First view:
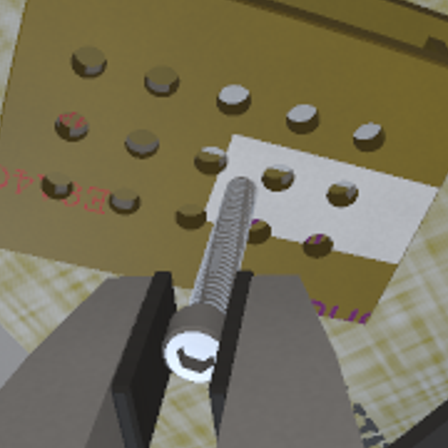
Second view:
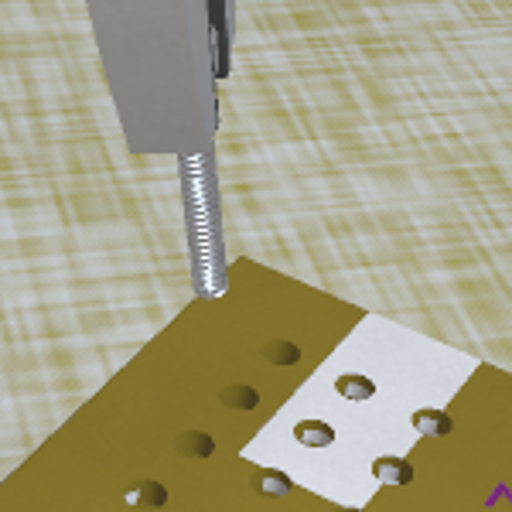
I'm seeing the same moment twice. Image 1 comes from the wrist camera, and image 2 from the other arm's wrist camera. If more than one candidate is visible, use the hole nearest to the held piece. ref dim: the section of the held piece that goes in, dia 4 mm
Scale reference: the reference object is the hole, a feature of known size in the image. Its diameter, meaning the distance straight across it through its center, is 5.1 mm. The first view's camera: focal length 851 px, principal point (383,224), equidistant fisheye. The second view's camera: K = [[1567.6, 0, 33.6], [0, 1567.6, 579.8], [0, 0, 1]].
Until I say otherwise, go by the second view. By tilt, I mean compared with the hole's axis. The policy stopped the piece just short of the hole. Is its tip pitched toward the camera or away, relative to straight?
Its tip is pitched away from the camera.

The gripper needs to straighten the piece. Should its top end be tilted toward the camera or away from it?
away

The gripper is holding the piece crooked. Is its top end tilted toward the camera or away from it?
toward

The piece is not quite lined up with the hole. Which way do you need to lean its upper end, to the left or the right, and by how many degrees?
To the right, 10°

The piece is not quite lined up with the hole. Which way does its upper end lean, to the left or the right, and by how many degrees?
To the left, 10°

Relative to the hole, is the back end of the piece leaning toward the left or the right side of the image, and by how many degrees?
Toward the left side, 10 degrees

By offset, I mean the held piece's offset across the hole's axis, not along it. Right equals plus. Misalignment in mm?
-0.7 mm
